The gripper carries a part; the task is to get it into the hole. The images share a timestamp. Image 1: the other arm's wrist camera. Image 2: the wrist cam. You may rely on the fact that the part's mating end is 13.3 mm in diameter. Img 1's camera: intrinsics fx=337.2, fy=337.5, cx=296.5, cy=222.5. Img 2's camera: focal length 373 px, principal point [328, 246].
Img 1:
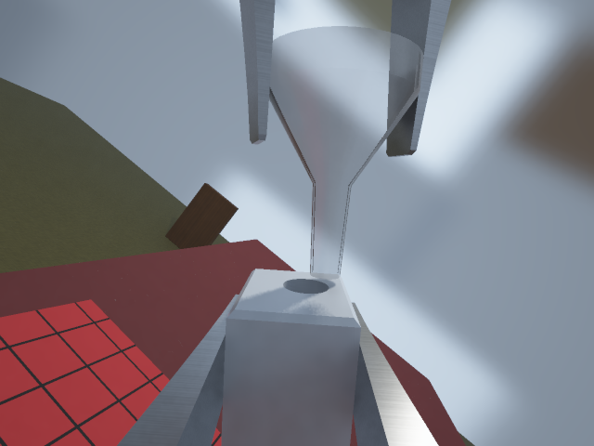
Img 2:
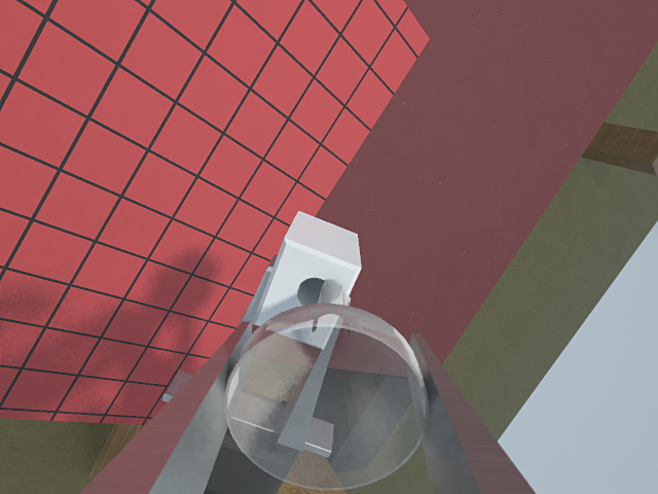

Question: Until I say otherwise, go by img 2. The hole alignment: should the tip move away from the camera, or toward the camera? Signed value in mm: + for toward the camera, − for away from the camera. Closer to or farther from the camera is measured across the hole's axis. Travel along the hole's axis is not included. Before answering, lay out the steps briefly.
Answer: Img 2: tip at [333, 290], hole at [314, 293]
Img 1: tip at [324, 274], hole at [305, 285]
Let g be the gap along the axis, d the offset away from img 2's camera, and s the offset to the right in img 2
s ≈ 8.0 mm
In img 2 it looks -3.0 mm out along the axis: 0.43 g + 0.9 d - 0.05 s = -3.0
In img 1 it looks 4.3 mm out along the axis: 0.95 g - 0.3 d + 0.09 s = 4.3
Solving: g = 2.5 mm, d = -4.1 mm
Final answer: -4.1
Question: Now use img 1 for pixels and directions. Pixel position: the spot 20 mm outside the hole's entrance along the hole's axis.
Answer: [310, 227]
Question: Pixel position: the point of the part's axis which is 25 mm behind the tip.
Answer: [330, 204]
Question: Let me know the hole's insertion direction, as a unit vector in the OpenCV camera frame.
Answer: [-0.07, 0.99, 0.13]
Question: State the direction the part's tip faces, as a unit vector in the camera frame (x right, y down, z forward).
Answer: [-0.07, 0.99, 0.13]
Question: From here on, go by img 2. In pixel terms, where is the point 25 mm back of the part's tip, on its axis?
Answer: [331, 319]
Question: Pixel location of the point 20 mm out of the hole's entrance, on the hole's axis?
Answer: [310, 316]
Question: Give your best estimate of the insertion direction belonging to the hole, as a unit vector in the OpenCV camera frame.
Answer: [0.04, -0.31, 0.95]
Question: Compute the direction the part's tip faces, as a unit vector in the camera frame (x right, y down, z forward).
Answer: [0.04, -0.31, 0.95]
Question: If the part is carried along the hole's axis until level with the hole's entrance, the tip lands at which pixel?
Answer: [333, 287]
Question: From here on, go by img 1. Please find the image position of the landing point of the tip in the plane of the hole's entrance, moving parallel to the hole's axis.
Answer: [324, 281]
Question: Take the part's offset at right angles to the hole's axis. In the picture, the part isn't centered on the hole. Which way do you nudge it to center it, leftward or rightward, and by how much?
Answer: Leftward, 6.3 mm
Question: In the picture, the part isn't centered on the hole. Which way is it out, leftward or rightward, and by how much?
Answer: Rightward, 6.3 mm
